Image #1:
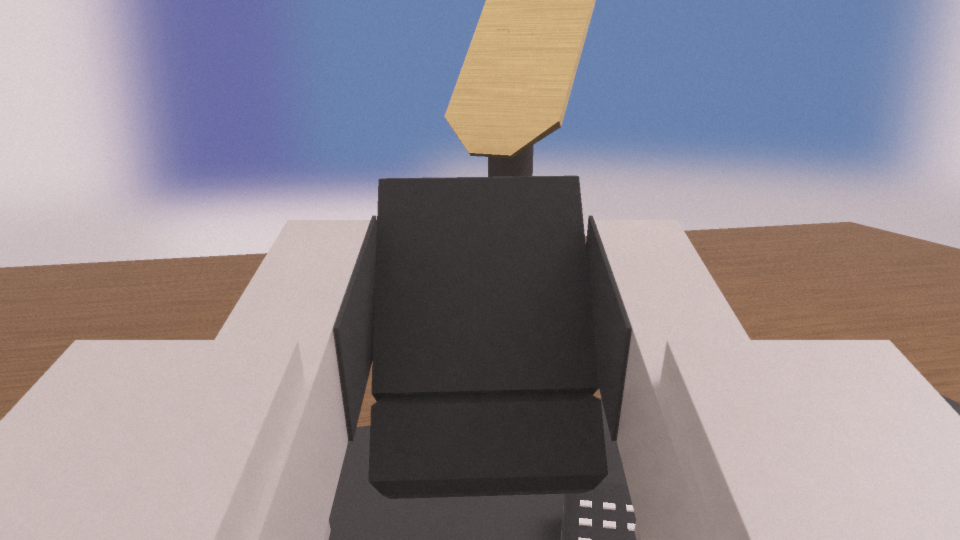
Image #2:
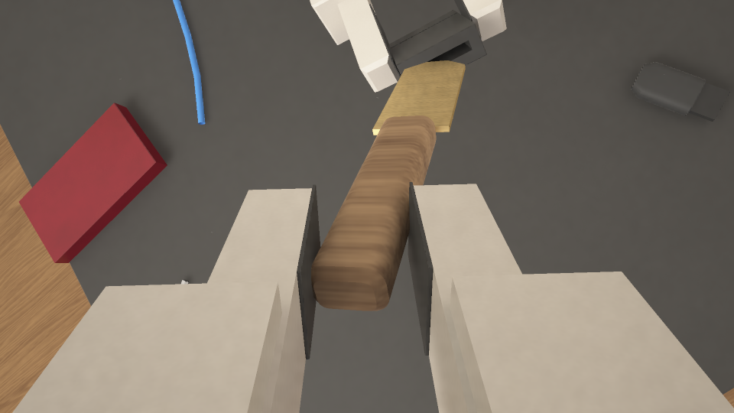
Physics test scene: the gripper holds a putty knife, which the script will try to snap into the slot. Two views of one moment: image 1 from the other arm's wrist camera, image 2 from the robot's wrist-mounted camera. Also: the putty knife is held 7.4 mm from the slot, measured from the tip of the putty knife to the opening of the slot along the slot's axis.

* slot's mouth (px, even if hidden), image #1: (478, 194)
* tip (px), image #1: (490, 155)
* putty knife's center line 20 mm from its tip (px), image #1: (516, 73)
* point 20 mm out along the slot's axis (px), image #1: (475, 106)
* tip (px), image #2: (437, 62)
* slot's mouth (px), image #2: (441, 59)
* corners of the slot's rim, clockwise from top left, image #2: (411, 70), (468, 40), (472, 49), (415, 79)
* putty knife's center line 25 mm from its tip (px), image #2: (428, 85)
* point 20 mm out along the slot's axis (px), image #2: (449, 70)
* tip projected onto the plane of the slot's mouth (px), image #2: (434, 58)
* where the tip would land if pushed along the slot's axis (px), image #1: (491, 189)

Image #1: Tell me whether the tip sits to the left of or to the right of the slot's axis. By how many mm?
2.5 mm right

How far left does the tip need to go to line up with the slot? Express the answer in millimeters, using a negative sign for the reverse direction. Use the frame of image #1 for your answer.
2.5

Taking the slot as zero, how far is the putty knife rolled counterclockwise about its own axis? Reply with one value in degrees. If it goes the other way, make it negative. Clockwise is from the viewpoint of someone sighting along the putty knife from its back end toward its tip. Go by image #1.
-19

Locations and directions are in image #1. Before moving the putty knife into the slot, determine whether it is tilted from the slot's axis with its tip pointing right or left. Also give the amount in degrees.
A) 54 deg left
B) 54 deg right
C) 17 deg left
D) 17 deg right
C

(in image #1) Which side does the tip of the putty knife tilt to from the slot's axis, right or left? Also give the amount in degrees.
17 deg left

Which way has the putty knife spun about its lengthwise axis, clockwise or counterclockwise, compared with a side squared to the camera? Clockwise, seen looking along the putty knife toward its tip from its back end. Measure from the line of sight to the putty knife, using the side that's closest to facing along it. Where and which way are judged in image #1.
clockwise

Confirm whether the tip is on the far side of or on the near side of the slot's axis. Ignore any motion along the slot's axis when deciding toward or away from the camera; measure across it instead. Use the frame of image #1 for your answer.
near side

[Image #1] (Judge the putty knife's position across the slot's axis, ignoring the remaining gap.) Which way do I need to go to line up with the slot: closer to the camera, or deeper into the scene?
Deeper into the scene.

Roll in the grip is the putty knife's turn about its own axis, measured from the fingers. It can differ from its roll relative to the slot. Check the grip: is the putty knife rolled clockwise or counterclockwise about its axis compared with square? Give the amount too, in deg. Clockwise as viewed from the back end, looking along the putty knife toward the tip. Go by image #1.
9 deg counterclockwise

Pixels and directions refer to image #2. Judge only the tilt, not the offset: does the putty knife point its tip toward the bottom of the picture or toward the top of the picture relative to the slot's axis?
up

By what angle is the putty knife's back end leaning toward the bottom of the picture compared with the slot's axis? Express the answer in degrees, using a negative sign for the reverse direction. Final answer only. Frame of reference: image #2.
8

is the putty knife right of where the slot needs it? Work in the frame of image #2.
no

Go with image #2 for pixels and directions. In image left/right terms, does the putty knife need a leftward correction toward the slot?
No
